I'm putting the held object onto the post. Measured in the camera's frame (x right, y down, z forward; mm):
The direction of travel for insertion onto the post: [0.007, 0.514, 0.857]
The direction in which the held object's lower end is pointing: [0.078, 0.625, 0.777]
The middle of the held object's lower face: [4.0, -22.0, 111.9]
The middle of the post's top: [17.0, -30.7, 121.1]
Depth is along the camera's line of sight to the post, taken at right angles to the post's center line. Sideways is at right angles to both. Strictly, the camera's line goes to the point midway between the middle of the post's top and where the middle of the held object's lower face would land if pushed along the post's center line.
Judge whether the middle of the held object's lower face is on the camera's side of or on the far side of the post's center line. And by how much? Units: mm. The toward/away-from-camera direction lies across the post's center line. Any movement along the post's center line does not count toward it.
13.7 mm to the camera's side
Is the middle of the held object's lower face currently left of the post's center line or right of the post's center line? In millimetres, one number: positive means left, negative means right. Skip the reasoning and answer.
11.5
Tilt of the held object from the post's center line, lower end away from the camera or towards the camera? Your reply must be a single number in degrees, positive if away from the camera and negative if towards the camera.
-7
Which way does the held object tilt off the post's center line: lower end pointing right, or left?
right
